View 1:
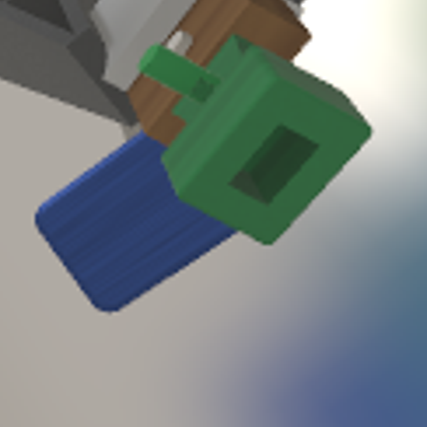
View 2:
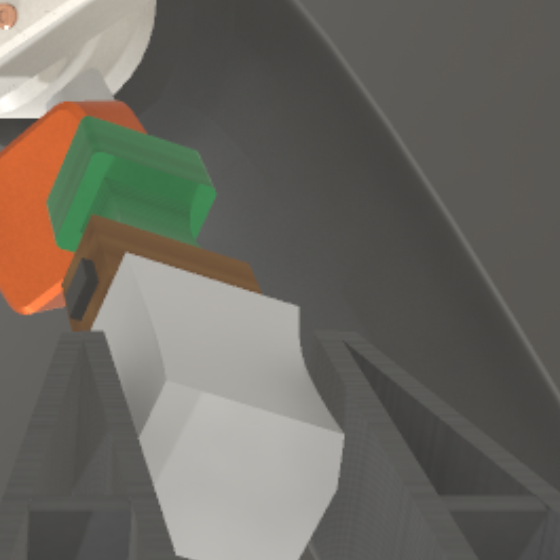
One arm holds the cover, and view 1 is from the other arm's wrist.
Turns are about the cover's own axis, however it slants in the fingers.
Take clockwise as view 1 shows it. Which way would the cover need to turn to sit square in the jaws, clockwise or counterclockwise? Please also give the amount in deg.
clockwise, 18.8°
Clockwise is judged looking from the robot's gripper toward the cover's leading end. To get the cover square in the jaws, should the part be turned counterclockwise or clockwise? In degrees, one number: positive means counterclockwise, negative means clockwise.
18.8
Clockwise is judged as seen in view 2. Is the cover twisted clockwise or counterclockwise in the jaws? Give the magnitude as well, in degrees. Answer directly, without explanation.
clockwise, 18.8°
